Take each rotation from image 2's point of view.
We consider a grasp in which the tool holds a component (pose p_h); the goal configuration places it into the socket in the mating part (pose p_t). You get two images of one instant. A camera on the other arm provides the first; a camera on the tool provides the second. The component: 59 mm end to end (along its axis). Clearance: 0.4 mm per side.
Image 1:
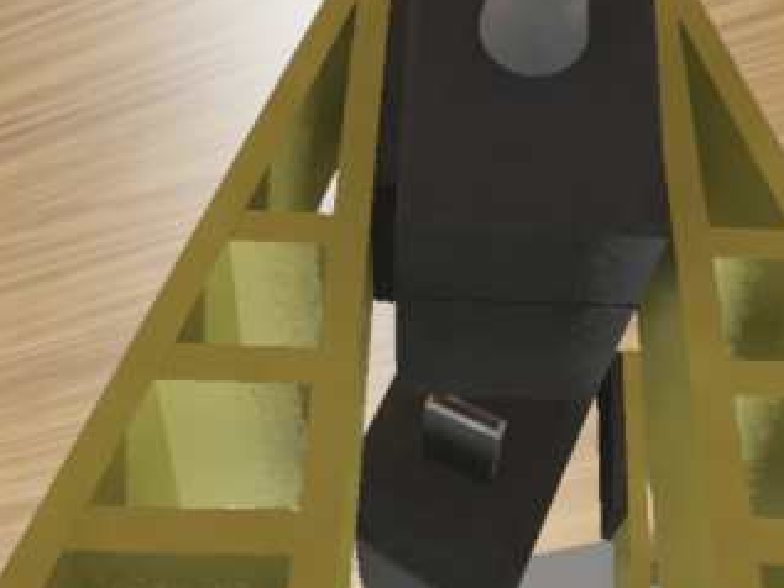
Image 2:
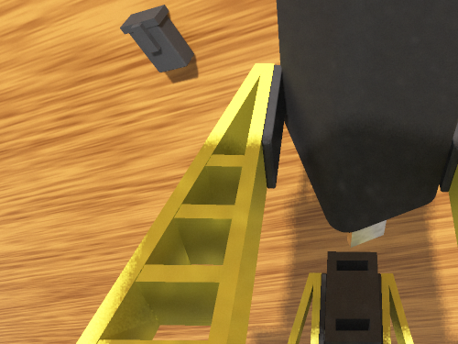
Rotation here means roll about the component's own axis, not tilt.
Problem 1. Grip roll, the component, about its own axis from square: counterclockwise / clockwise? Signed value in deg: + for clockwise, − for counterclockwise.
-23
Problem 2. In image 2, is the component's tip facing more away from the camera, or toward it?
Away
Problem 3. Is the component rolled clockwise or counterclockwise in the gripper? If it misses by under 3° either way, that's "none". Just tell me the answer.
Counterclockwise
